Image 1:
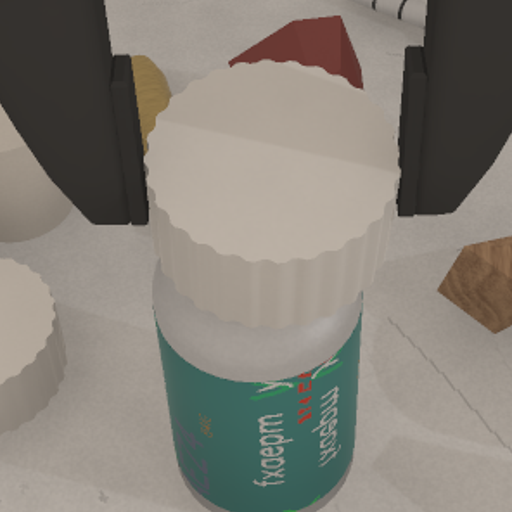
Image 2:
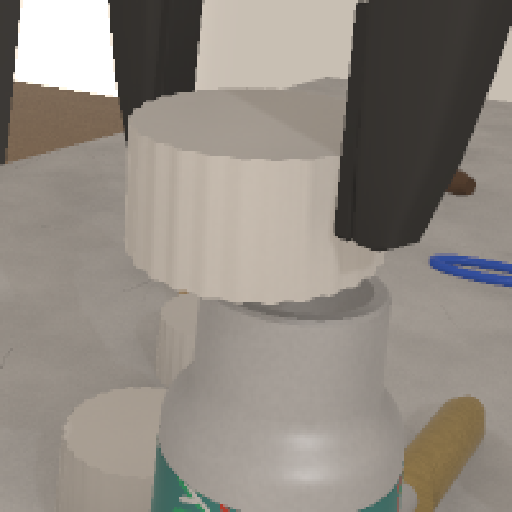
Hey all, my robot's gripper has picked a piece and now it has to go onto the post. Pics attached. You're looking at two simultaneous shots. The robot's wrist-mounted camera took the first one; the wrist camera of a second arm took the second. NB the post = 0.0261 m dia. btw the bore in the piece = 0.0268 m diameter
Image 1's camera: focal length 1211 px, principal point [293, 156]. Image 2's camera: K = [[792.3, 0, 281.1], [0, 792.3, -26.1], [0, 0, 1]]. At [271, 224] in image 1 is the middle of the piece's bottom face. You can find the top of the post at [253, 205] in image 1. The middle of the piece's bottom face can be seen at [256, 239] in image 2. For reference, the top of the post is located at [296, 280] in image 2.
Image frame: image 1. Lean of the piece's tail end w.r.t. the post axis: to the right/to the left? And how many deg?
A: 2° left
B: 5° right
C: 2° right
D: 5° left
C

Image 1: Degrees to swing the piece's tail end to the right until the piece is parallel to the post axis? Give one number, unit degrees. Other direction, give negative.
-2

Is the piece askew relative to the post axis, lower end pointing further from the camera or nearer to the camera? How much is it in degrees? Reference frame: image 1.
further, 6°

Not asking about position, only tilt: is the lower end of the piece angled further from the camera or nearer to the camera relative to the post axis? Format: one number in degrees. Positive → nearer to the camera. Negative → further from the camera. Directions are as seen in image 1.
-6

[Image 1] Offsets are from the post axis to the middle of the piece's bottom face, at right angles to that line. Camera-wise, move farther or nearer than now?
Farther
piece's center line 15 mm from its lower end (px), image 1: [273, 157]
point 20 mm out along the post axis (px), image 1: [249, 107]
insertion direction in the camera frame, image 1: [0.01, 0.69, 0.72]
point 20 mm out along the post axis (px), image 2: [310, 135]
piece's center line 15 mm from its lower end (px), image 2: [261, 122]
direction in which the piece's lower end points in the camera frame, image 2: [-0.05, 1.00, 0.09]
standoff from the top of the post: 8.2 mm
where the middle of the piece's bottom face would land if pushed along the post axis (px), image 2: [249, 304]
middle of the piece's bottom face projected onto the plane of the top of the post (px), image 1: [272, 262]
